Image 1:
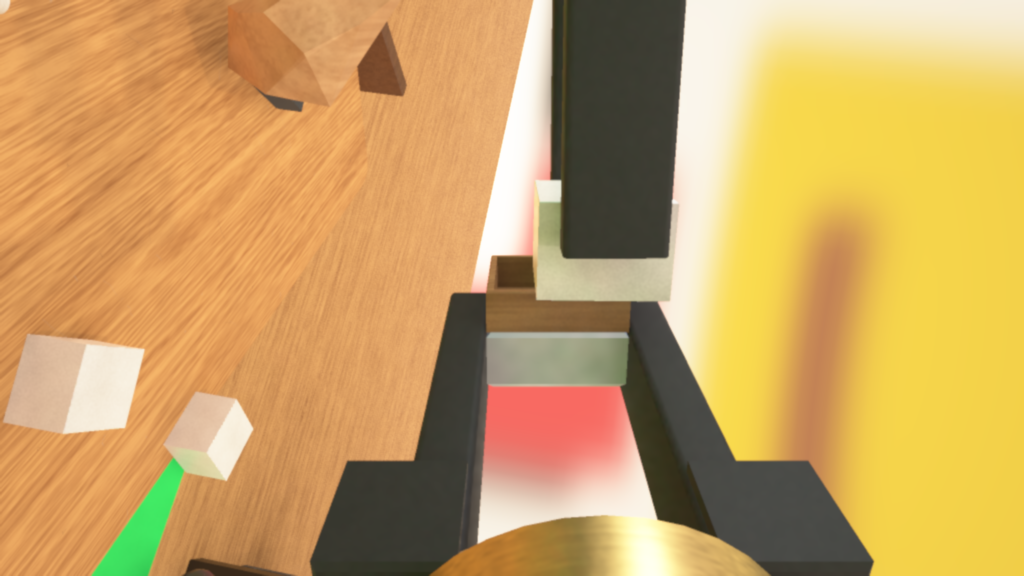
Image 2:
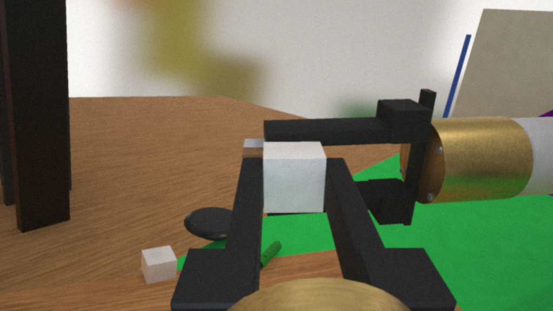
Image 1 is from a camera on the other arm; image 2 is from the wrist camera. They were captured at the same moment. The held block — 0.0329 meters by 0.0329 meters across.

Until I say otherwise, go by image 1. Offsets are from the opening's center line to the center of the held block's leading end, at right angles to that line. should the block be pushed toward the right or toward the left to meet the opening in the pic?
toward the left
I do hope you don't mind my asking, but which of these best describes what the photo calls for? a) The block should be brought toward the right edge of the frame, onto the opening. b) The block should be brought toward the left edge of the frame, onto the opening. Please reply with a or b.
b
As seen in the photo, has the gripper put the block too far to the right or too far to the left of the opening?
It has put it too far to the right.
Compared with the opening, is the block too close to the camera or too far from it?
Too close
